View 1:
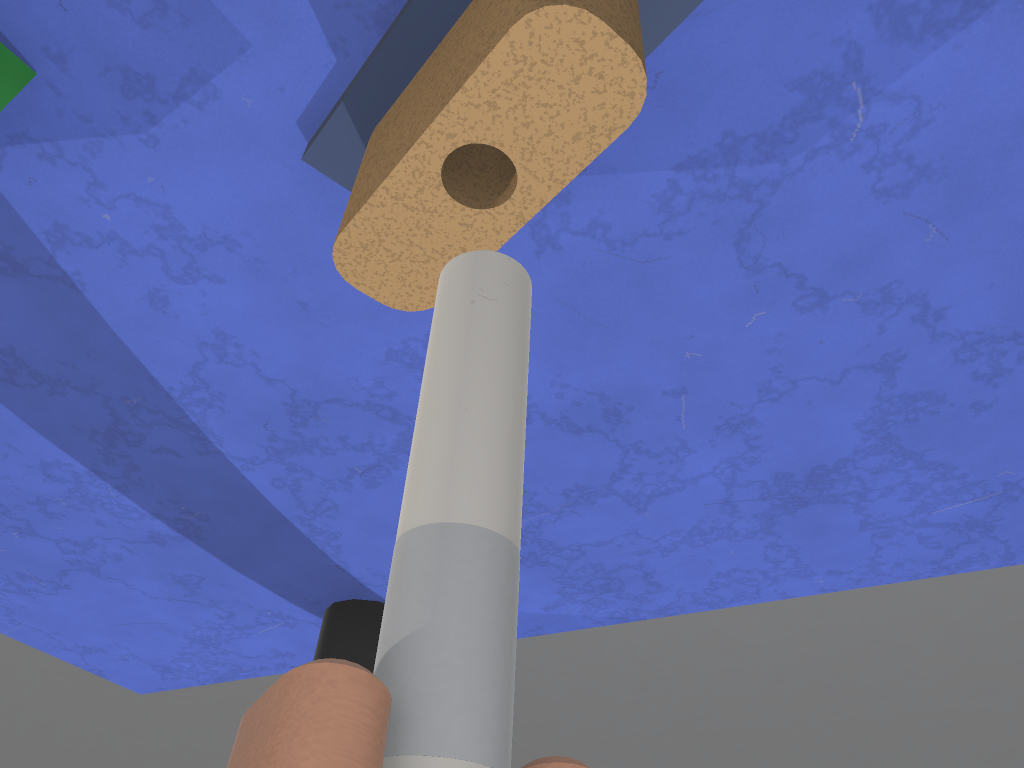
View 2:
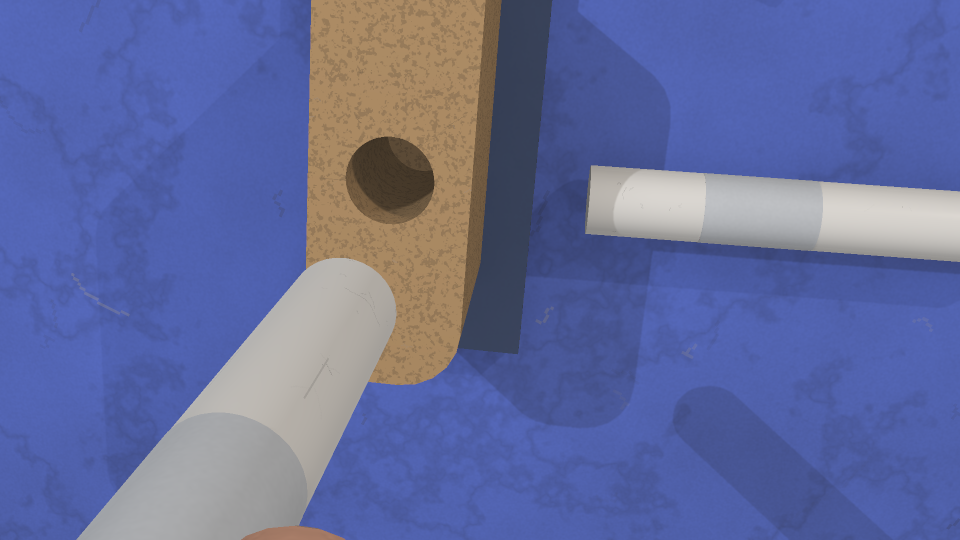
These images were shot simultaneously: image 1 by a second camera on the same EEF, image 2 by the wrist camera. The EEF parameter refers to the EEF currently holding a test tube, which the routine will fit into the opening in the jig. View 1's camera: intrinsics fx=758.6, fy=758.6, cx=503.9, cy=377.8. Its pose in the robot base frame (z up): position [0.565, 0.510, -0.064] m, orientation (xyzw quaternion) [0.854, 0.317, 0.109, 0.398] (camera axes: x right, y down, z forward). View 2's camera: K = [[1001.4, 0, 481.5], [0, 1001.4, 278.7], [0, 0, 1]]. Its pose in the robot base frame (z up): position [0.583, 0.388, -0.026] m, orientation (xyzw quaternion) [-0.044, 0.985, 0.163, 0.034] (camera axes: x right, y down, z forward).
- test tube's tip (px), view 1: (485, 282)
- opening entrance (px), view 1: (479, 177)
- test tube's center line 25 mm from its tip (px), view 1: (473, 400)
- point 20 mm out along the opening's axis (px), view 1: (469, 238)
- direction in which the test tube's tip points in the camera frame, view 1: [0.05, -0.75, 0.65]
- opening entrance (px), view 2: (389, 181)
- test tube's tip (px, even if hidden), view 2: (344, 306)
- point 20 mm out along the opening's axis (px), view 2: (368, 209)
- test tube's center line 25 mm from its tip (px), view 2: (296, 380)
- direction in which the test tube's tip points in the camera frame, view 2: [0.10, -0.32, 0.94]
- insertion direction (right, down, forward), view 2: [0.08, -0.32, 0.94]
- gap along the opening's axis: 40.6 mm
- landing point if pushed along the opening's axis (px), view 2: (392, 228)
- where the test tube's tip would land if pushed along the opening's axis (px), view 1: (502, 146)
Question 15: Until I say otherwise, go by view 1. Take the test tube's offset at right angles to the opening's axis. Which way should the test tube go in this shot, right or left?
It should go left.
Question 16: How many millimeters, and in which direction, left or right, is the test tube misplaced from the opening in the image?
3.8 mm, right
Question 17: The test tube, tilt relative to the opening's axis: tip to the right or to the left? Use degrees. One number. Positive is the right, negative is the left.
-1
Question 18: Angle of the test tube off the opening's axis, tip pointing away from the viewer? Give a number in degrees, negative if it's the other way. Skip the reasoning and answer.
0
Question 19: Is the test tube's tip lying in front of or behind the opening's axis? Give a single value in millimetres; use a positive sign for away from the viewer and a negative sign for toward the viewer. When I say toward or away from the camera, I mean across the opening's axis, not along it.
-7.9
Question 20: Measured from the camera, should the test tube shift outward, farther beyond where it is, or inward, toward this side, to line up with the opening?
Outward
